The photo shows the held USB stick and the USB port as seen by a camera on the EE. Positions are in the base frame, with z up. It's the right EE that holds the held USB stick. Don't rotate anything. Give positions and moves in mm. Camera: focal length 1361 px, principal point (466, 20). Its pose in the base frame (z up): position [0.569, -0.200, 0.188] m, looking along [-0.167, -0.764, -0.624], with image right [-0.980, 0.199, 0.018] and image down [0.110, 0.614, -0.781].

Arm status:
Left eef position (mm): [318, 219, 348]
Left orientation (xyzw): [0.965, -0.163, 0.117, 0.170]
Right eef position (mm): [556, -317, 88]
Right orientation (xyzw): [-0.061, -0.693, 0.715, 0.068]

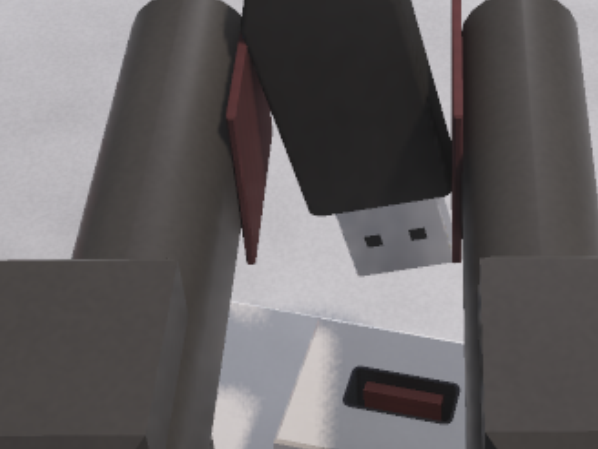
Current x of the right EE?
556

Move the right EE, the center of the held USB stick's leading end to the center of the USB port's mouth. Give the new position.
[558, -307, 75]

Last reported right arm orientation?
[-0.061, -0.693, 0.715, 0.068]

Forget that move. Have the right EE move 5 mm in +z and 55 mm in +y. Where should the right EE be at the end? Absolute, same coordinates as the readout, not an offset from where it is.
[556, -262, 93]
